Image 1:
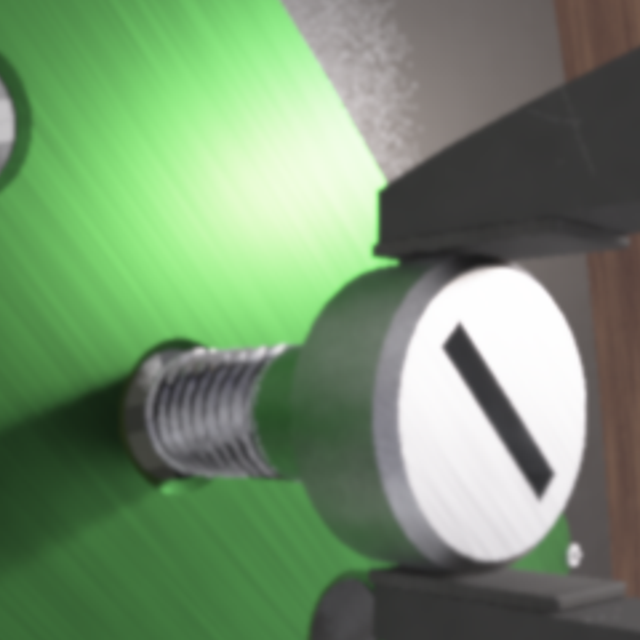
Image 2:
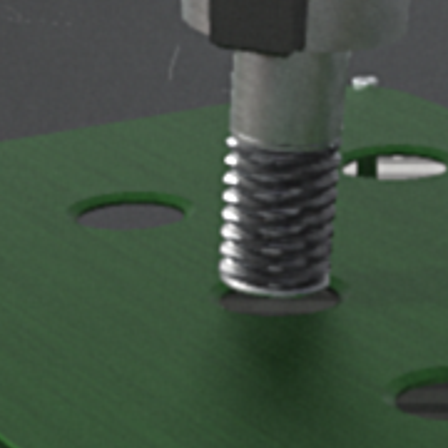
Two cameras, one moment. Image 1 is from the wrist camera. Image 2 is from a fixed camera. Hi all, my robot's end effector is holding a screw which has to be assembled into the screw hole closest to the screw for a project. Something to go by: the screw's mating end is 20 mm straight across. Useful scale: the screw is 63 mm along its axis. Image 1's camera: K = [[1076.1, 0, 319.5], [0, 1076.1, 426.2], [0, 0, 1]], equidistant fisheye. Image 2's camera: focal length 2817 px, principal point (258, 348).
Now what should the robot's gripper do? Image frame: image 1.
Tilt the screw's rear end 6.2° to the far side, pivoting on its leading end. Move the screw 0.6 mm toward the bottom of the picture and 0.7 mm to the near side. Then guide it straight in.
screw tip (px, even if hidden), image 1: (194, 412)
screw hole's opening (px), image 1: (181, 415)
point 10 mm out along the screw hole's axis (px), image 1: (223, 416)
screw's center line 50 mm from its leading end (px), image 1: (423, 413)
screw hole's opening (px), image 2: (279, 292)
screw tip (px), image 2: (274, 280)
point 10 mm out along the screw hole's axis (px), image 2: (277, 237)
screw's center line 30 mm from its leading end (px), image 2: (287, 116)
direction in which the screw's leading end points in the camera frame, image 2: [-0.07, 0.93, 0.37]
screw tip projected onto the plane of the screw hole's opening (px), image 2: (274, 293)
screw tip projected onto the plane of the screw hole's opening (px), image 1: (185, 412)
